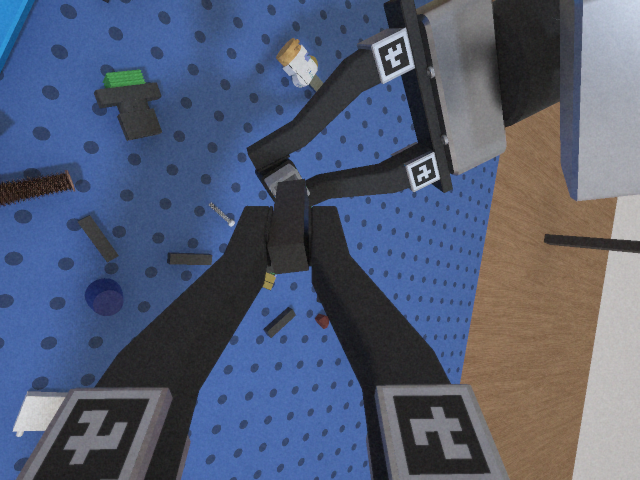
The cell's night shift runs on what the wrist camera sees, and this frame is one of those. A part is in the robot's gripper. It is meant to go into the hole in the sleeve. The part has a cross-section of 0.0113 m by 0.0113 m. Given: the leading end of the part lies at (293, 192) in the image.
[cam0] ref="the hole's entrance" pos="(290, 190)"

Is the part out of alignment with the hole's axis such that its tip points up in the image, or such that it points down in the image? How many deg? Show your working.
Tip at (293, 192)
30 mm back along its center line: (290, 233)
If it were straight, that would be at (318, 219)
The difference has a component of 11.8 px down in the image
At about 2.61 px/mm, that's 11.8 / 2.61 = 4.5 mm
Its back end leans asin(4.5 / 30) = 9° that way, so its tip points up in the image
So: Up, 9°

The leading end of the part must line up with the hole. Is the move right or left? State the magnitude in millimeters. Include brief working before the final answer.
Tip at (293, 192), hole at (290, 190)
Gap along the axis ≈ 14.2 mm
Pushed straight in, it lands at (284, 182)
Its miss has a component of 5.4 px left
Scale that way ≈ 2.12 px/mm
Offset = 5.4 / 2.12 = 2.5 mm
So: Right, 2.5 mm

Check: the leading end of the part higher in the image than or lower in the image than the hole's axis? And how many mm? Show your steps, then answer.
Tip at (293, 192), hole at (290, 190)
Gap along the axis ≈ 14.2 mm
Pushed straight in, it lands at (284, 182)
Its miss has a component of 8.3 px up in the image
Scale that way ≈ 2.09 px/mm
Offset = 8.3 / 2.09 = 4.0 mm
So: Higher, 4.0 mm

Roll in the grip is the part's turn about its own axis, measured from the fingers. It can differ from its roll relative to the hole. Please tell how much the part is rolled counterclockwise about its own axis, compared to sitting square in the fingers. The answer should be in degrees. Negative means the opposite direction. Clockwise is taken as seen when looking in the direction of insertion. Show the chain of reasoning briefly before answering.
Across its tip, its midline runs from (280, 194) to (306, 190)
Square in the fingers, that would run from (280, 192) to (307, 192)
So it's rolled about 9° counterclockwise
So: 9

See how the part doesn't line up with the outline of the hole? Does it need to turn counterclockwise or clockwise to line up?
counterclockwise

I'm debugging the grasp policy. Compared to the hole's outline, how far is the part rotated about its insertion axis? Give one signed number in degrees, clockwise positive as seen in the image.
18°

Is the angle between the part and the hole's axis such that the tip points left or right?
Right

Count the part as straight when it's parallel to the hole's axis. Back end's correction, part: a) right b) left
a

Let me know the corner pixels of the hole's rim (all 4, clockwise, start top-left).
(273, 187), (295, 173), (306, 193), (286, 207)

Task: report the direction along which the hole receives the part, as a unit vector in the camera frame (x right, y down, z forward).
[-0.34, -0.42, 0.84]

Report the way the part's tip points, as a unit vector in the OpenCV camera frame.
[-0.02, -0.57, 0.82]
